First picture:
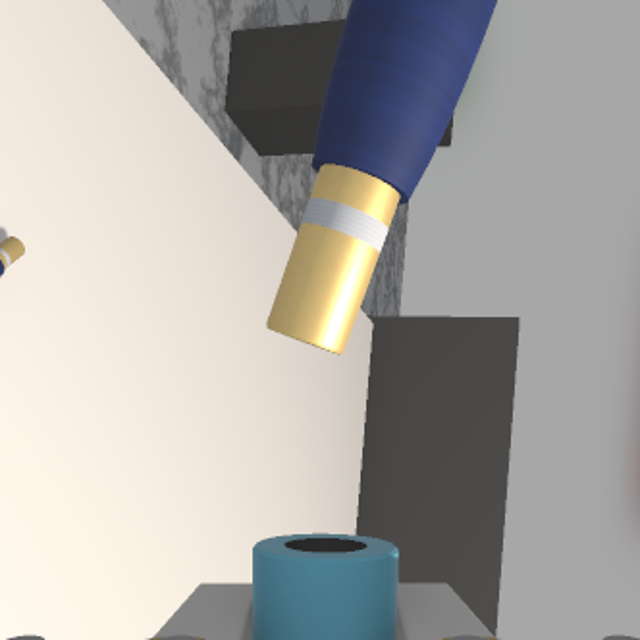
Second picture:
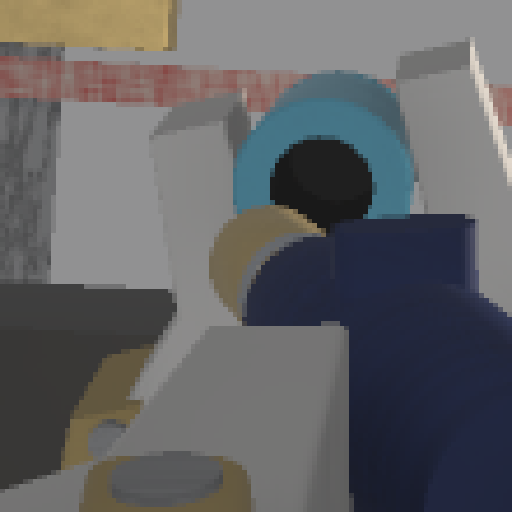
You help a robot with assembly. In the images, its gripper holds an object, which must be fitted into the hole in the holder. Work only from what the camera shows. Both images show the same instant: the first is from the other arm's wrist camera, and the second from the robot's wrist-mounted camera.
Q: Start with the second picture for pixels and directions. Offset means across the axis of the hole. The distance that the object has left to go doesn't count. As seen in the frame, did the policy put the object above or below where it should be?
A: Below
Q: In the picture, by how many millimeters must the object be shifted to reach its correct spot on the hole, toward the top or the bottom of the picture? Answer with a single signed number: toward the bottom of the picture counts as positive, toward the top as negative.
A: -1.8 mm
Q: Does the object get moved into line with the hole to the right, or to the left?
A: right
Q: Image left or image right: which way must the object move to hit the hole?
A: Image right
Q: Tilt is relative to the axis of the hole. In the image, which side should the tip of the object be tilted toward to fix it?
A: Right
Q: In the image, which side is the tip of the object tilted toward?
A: Left
